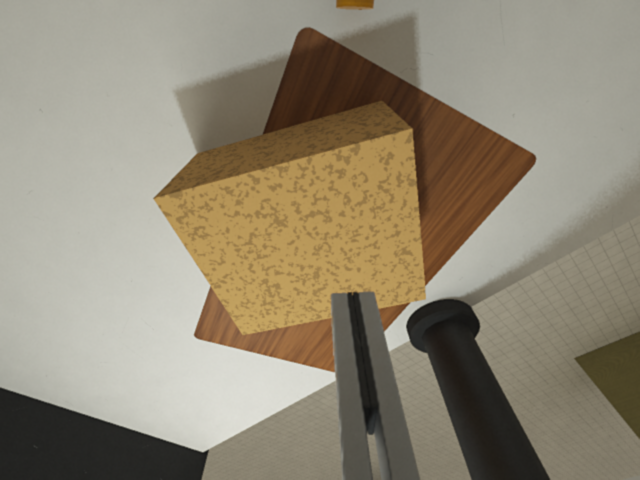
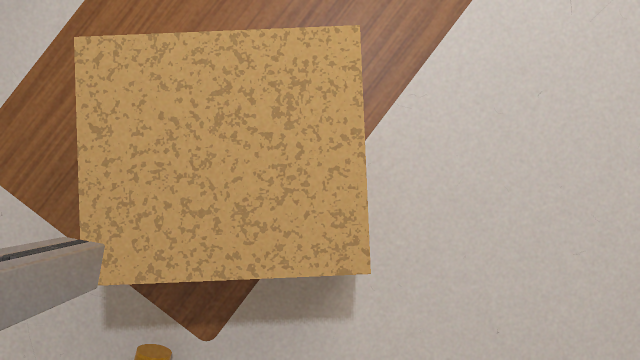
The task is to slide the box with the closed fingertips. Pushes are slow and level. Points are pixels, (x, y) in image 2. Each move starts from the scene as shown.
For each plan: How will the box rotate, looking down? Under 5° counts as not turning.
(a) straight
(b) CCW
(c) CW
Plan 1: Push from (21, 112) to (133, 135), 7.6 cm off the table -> a
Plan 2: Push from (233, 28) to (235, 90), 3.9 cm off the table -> a
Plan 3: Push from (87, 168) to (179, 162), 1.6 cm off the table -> a
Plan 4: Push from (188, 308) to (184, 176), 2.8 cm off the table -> c
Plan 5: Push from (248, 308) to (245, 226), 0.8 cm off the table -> a
